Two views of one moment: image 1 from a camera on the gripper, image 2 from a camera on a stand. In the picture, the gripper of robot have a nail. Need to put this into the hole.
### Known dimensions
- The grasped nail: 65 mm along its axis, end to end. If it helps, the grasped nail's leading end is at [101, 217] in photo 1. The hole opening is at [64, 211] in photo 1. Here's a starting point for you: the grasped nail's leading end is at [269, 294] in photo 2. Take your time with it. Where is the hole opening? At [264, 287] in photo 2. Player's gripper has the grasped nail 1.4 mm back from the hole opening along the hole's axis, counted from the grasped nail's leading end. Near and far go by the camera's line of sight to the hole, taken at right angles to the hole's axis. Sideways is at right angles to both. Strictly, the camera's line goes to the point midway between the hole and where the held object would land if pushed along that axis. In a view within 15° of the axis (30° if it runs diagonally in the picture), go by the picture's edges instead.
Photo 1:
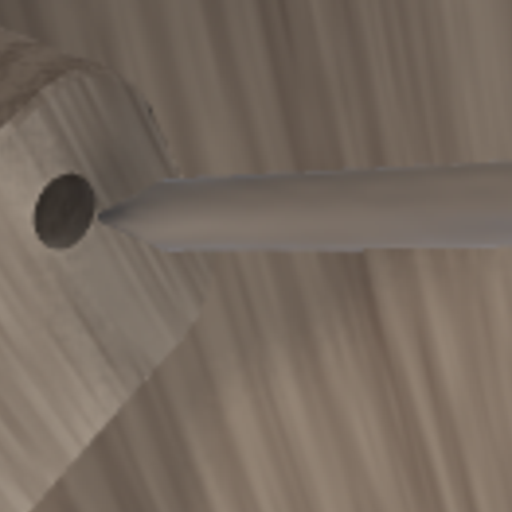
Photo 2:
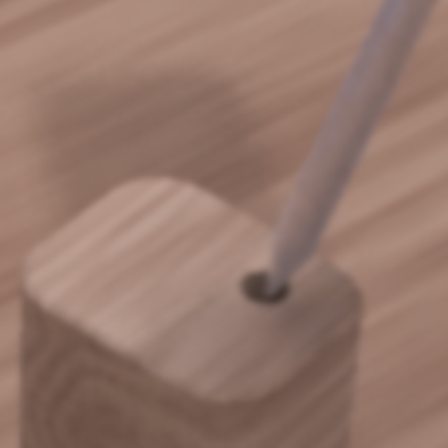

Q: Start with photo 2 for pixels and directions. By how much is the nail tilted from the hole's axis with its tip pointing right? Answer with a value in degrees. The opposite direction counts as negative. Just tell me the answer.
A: -17
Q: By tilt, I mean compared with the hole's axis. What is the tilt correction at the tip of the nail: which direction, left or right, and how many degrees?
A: Right, 17°
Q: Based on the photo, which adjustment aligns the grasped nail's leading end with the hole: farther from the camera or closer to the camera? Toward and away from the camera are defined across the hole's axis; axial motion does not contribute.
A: farther
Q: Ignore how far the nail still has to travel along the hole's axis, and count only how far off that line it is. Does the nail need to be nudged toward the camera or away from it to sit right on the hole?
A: Away from it
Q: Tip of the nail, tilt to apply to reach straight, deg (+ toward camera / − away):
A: -3°
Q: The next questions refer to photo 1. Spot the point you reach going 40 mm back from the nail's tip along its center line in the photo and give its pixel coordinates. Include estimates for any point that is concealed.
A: [487, 204]
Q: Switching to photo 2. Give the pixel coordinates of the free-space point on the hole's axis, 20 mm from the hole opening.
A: [275, 159]
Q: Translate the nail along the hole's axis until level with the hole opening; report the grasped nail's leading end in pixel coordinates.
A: [268, 302]
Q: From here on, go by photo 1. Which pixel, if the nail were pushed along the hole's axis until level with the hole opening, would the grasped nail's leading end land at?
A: [91, 212]
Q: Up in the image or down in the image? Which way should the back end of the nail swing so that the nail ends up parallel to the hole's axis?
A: down
